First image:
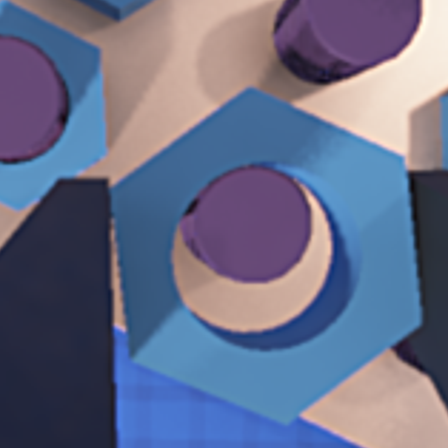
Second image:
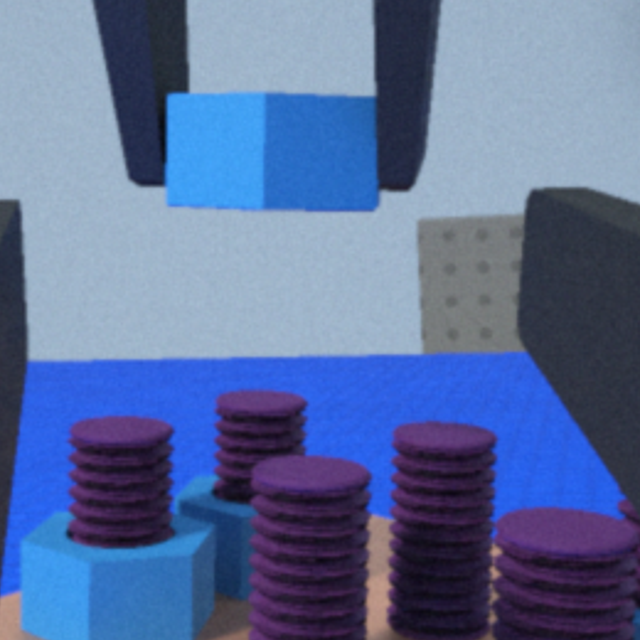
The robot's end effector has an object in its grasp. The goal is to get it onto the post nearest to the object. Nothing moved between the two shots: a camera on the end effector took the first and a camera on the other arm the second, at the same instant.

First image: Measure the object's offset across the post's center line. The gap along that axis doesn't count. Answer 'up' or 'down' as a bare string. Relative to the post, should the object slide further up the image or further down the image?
up
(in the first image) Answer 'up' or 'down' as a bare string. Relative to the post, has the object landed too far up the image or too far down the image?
down
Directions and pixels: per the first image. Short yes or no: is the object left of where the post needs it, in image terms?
Yes
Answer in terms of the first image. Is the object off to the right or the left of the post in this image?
The left
